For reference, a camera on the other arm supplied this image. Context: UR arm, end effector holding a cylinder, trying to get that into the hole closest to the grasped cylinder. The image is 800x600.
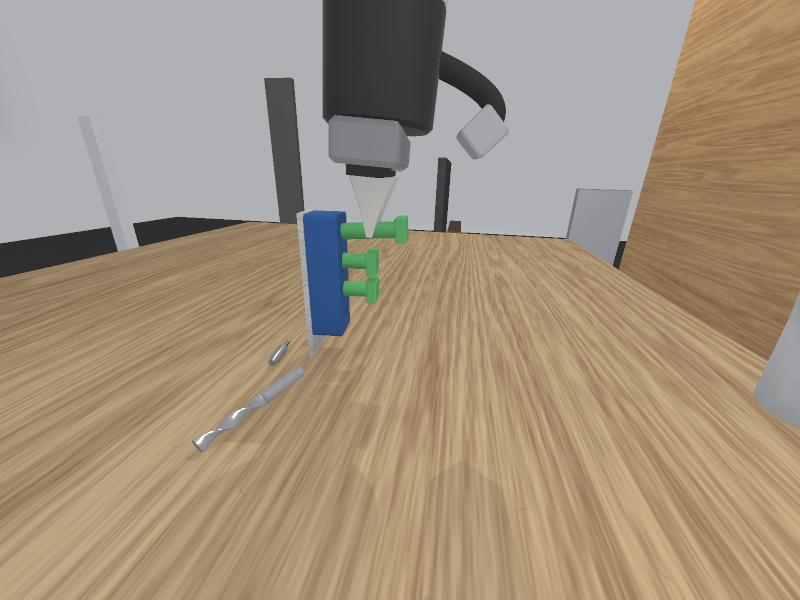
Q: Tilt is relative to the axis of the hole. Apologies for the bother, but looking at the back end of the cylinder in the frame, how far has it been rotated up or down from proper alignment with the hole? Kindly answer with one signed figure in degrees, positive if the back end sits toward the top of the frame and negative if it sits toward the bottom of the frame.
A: +4°
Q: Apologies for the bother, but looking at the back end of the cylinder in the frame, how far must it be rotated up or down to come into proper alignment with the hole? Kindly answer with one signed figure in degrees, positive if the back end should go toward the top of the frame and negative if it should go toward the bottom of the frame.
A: -4°
